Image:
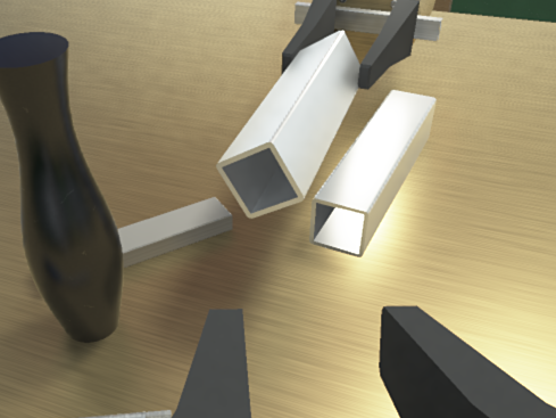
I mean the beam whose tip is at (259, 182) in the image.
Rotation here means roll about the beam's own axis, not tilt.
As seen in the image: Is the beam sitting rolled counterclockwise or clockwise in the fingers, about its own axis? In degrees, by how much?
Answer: 32° counterclockwise
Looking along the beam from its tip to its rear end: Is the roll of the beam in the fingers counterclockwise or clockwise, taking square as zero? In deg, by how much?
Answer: 32° counterclockwise
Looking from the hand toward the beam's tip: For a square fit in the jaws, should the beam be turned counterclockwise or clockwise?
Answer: counterclockwise
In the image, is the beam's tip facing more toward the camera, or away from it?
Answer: toward
